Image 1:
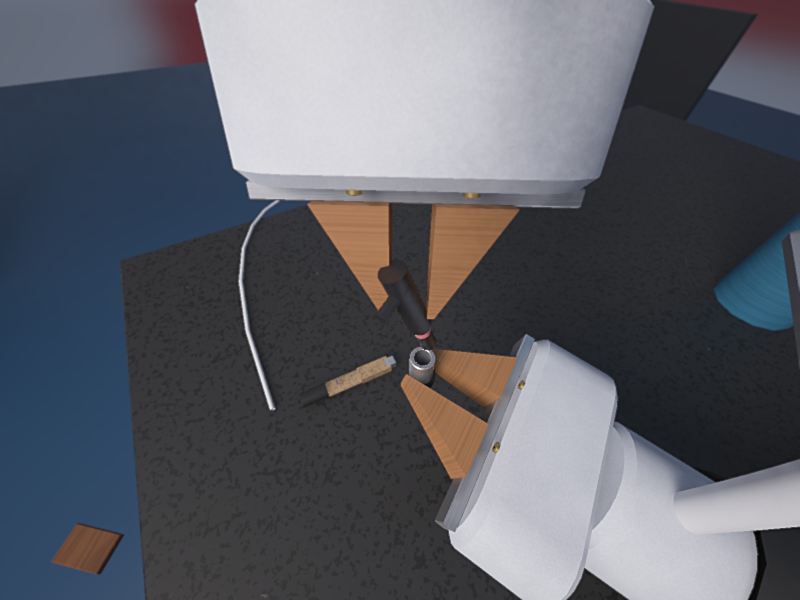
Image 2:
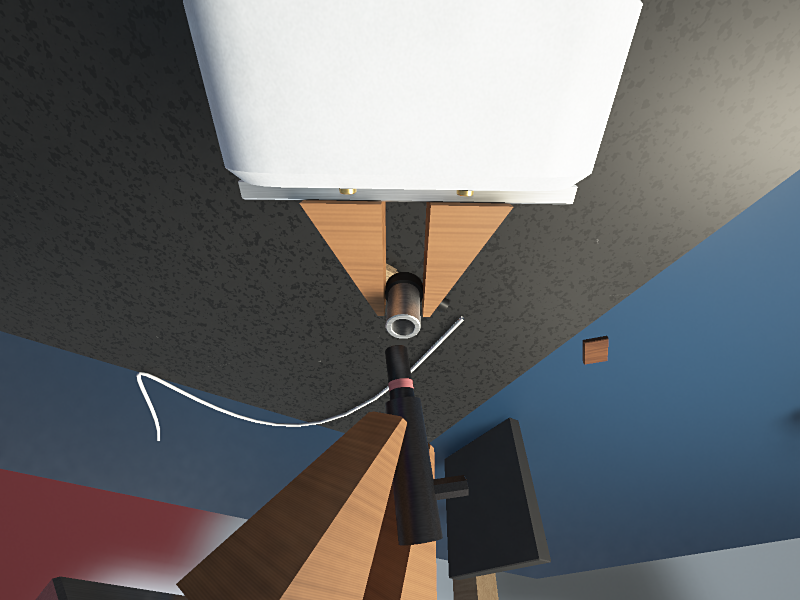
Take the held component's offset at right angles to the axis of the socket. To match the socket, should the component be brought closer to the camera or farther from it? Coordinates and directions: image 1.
Closer

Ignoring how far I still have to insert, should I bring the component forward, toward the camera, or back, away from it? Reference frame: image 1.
I should bring it forward.

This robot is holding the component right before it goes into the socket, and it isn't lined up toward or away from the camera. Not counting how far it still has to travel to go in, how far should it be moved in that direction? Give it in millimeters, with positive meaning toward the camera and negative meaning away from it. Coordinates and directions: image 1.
+1.4 mm

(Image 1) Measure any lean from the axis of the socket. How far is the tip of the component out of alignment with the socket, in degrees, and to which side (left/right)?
18 degrees, right

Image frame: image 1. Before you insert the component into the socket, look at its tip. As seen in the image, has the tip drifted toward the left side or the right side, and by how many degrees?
The right side, 18 degrees

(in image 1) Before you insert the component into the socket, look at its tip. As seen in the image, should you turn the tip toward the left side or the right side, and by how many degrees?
The left side, 18 degrees

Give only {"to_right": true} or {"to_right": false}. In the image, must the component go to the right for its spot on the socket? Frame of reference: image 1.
{"to_right": false}
